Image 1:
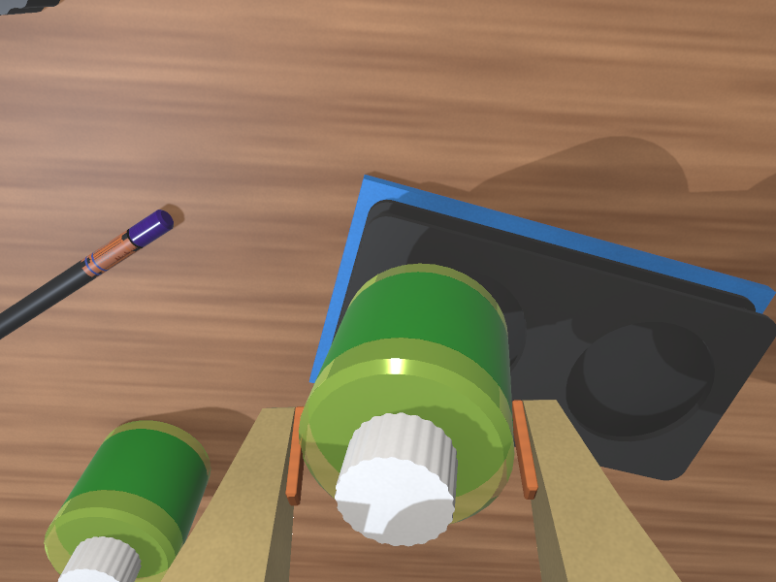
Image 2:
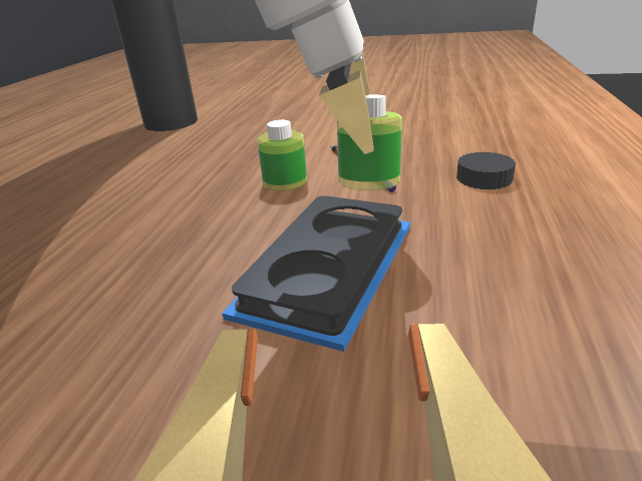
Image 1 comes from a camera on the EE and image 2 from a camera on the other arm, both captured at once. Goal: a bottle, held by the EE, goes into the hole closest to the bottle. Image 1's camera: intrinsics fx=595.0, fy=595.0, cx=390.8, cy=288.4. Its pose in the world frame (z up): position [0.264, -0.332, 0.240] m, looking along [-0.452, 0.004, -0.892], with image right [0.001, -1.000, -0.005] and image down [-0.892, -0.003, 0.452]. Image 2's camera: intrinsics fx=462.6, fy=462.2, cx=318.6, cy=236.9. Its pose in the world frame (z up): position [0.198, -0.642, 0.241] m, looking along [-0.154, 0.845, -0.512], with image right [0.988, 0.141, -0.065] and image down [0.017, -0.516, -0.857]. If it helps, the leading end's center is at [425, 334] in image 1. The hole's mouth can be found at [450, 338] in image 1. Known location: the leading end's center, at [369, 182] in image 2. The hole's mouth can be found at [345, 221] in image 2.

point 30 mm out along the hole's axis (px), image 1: [459, 396]
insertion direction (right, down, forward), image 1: [0.00, -0.45, 0.89]
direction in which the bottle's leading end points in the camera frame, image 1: [0.15, -0.45, 0.88]
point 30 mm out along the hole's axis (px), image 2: [343, 183]
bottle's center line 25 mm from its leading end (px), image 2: [369, 147]
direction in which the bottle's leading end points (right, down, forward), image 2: [0.04, 0.92, 0.39]
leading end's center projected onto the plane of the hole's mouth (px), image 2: [369, 215]
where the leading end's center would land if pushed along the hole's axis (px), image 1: [421, 290]
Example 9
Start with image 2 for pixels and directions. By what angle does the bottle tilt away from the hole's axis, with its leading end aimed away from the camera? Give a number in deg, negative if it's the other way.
-8
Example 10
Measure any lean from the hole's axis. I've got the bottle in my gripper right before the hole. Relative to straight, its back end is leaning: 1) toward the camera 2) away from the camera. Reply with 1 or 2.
2
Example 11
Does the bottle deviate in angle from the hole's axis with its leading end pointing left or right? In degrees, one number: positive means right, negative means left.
-1
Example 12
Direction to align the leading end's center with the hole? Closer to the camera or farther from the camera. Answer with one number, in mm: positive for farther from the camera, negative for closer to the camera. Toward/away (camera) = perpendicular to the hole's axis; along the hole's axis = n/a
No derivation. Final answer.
-8
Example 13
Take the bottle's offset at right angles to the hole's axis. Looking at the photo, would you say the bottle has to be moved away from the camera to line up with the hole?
No
